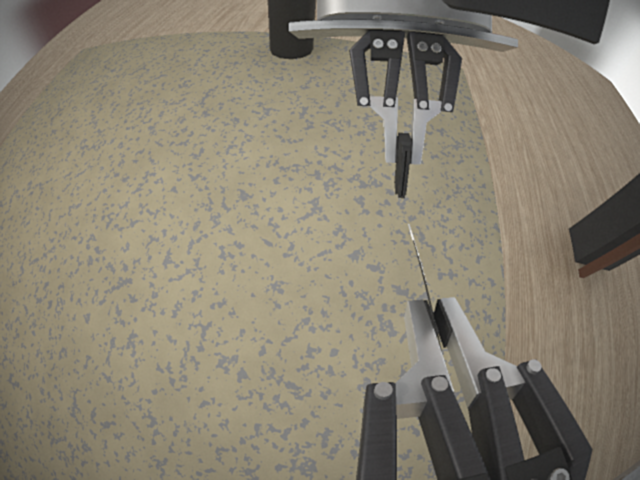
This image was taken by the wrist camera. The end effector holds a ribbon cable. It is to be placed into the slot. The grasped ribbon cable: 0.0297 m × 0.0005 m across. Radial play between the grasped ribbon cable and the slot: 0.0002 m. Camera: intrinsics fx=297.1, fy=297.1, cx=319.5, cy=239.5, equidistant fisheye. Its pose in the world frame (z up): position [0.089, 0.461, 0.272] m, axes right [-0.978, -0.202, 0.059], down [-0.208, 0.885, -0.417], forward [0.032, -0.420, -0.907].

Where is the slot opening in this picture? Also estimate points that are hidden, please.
[404, 174]
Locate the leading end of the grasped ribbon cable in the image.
[416, 248]
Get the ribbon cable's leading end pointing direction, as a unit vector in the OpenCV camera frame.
[0.05, -0.66, 0.75]
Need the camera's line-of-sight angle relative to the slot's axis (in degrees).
28 degrees
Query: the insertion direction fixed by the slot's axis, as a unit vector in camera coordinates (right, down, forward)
[0.16, -0.65, 0.74]
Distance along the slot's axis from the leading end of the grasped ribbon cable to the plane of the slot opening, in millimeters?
58.9 mm
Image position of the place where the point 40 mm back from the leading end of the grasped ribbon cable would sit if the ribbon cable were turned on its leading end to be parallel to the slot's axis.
[423, 325]
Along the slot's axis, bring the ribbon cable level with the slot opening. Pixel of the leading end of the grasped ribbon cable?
[407, 182]
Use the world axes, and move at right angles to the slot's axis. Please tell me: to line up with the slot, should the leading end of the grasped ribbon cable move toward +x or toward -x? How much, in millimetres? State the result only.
+x, 3.1 mm
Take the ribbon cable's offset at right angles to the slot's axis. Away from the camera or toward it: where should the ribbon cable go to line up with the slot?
Toward it
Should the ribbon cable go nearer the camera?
Yes
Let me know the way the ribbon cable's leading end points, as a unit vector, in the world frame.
[0.11, -0.91, -0.41]
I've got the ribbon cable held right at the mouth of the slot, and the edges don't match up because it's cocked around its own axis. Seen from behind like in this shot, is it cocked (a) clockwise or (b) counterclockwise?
b
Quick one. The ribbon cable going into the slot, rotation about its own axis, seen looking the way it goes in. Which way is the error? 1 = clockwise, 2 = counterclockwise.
2
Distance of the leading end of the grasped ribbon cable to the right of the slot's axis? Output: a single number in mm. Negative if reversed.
0.9
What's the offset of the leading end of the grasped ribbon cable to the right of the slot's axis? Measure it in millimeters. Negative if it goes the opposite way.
0.9
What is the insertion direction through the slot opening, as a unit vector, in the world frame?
[0.00, -0.92, -0.40]
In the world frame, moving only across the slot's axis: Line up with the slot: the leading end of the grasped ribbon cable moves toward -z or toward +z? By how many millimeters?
+z, 4.3 mm
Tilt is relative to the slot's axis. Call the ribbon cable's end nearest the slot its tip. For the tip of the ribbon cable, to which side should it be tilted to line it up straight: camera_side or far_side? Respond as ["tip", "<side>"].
["tip", "far_side"]
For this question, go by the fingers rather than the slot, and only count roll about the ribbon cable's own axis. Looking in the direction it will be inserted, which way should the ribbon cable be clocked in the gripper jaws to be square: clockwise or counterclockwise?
Clockwise
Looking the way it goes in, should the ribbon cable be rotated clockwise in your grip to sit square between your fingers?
Yes
